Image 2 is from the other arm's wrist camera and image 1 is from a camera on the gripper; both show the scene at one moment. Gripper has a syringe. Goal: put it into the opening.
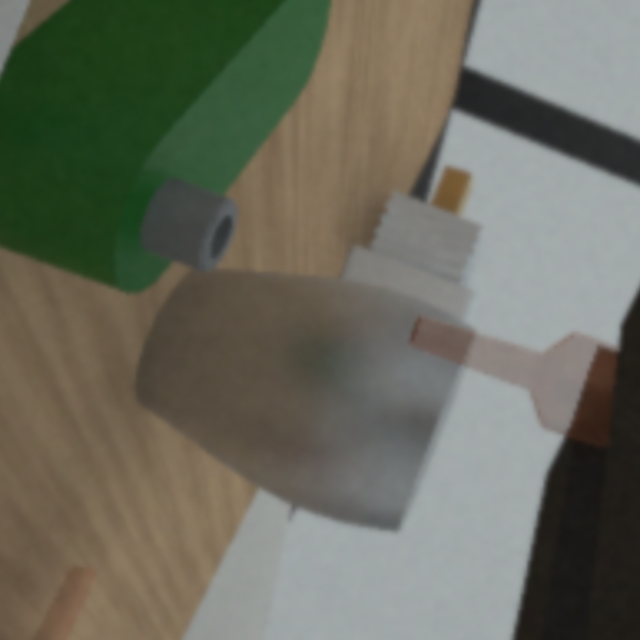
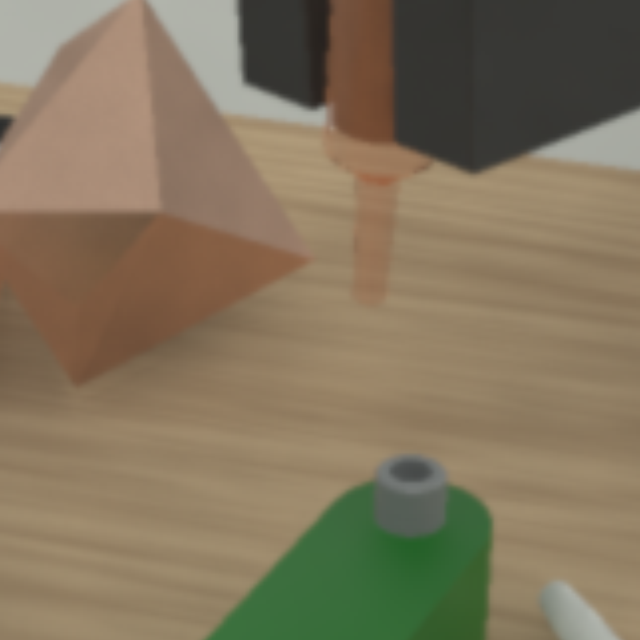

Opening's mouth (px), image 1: [221, 236]
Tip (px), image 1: [415, 330]
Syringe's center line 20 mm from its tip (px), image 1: [563, 381]
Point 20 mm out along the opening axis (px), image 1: [383, 298]
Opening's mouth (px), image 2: [411, 471]
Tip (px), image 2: [369, 297]
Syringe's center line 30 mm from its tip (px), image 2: [386, 65]
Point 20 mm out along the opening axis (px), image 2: [415, 334]
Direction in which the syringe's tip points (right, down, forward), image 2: [-0.09, 0.80, 0.60]
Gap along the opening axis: 24.4 mm
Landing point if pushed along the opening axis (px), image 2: [366, 466]
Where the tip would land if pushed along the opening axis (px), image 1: [226, 260]
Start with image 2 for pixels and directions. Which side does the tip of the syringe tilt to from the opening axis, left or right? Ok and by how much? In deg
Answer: Left, 3°
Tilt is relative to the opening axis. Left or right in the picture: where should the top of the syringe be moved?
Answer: Left
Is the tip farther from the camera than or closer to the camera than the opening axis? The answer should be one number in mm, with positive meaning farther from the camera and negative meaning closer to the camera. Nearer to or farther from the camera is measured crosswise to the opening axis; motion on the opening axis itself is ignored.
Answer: +1.1
